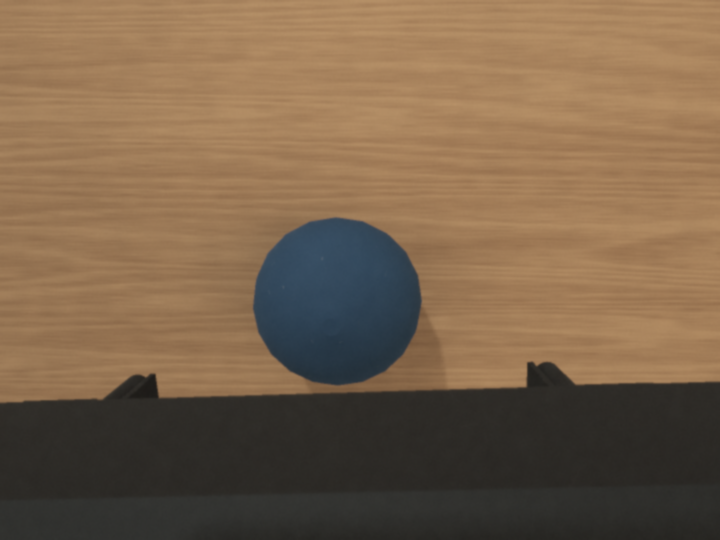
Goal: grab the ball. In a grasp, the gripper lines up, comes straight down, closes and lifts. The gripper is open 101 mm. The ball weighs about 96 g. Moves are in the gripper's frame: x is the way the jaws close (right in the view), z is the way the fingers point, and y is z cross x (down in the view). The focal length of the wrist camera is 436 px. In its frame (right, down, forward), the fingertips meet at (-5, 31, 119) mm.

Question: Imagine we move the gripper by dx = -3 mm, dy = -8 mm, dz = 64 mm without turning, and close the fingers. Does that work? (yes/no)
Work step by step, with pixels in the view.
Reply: Open fingertips: (220, 301) and (464, 293)
Their height above the table: 31 mm
Way in: clear.
The fingers overlap it by 36 mm from their tips.
Width at the pads: 67 mm
Once gripped, the pads press on it head-on.
Weight: about 96 g
Center of mass: (338, 300), 2 mm horizontally from the middle of where it's gripped
The pads can hold that.
Answer: yes
